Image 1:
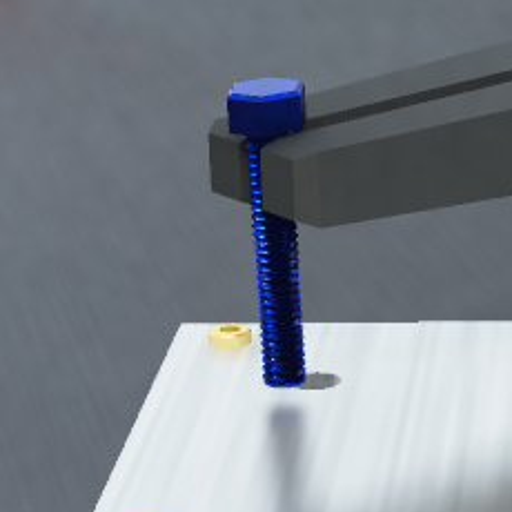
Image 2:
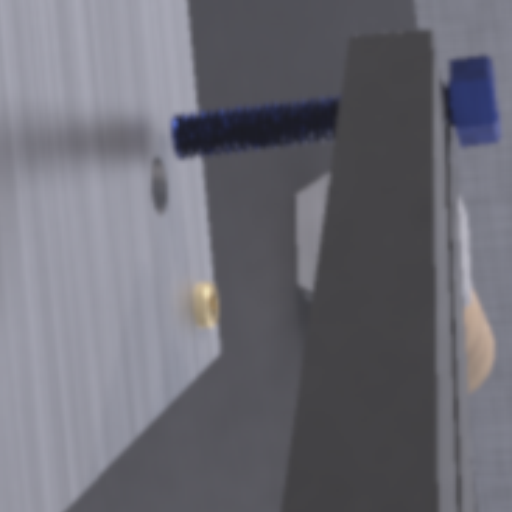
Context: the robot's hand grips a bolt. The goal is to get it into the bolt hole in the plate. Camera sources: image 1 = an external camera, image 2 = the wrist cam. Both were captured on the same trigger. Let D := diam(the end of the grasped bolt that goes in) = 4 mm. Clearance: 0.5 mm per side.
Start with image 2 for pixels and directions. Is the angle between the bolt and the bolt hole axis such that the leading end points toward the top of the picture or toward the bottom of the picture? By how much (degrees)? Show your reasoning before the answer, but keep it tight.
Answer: Leading end at [176, 137]
20 mm back along its center line: [414, 108]
If it were straight, that would be at [414, 117]
The difference has a component of 9.0 px toward the top of the picture
At about 12.38 px/mm, that's 9.0 / 12.38 = 0.7 mm
Its tail end leans asin(0.7 / 20) = 2° that way, so its leading end points toward the bottom of the picture
=> 2° down
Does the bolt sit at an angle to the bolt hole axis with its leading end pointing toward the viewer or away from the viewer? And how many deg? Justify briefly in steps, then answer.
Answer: Leading end at [176, 137]
20 mm back along its center line: [414, 108]
If it were straight, that would be at [414, 117]
The difference has a component of 0.5 px away from the viewer
At about 1.41 px/mm, that's 0.5 / 1.41 = 0.4 mm
Its tail end leans asin(0.4 / 20) = 1° that way, so its leading end points toward the viewer
=> 1° toward
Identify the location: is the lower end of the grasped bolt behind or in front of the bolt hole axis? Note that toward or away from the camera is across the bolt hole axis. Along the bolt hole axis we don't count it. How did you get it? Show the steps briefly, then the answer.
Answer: Image 2: leading end at [176, 137], bolt hole at [159, 186]
Image 1: leading end at [285, 381], bolt hole at [314, 381]
Let g be the gap along the axis, d the offset away from image 2's camera, and s the offset downward in image 2
s ≈ -3.9 mm
In image 2 it looks 1.7 mm out along the axis: 0.96 g + 0.28 d = 1.7
In image 1 it looks -2.6 mm across the axis (right is positive): -0.98 d + 0.2 s = -2.6
Solving: g = 1.2 mm, d = 1.9 mm
=> Behind
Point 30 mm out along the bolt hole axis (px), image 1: [302, 50]
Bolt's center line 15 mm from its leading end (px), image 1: [274, 219]
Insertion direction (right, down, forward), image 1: [0.06, 0.93, 0.35]
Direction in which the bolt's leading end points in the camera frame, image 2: [-0.98, 0.12, 0.13]
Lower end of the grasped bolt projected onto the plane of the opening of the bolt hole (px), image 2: [162, 138]
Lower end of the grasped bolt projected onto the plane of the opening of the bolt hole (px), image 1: [285, 394]
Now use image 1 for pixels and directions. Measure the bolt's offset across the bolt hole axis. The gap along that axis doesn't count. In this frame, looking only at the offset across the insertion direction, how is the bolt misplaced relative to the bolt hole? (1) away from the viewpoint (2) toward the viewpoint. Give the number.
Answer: 2
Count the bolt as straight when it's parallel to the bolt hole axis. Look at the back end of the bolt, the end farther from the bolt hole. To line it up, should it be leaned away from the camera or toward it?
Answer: Away
